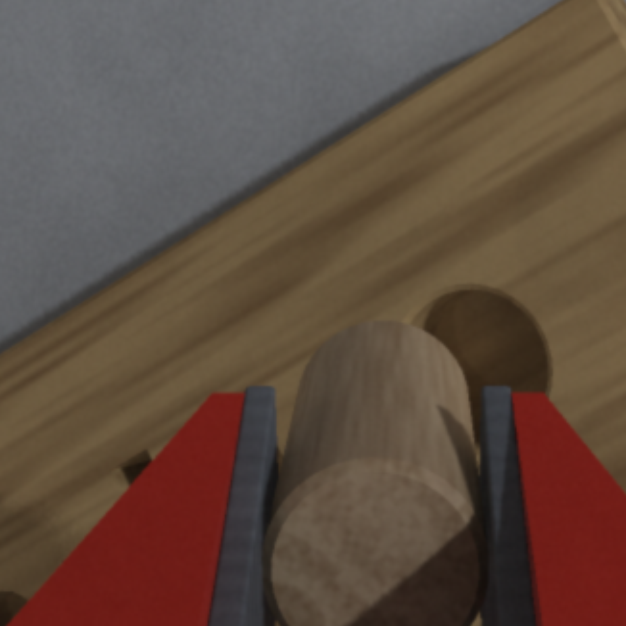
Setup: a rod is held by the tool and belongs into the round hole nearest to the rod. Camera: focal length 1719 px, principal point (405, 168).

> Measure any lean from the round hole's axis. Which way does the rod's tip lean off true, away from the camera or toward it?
Away
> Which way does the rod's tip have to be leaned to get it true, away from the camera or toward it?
Toward
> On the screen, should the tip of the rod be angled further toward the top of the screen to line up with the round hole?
No
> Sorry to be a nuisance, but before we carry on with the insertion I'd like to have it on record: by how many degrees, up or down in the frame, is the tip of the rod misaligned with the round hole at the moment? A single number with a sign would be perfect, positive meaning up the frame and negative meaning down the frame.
+15.5°
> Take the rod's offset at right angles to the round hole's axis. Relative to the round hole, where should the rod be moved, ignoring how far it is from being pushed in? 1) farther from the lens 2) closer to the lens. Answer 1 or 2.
1
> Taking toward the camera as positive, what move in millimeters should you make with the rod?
-2 mm
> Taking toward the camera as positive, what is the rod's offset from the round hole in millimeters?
2 mm
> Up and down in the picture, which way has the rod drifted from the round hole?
Down
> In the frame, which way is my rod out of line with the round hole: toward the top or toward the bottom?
bottom
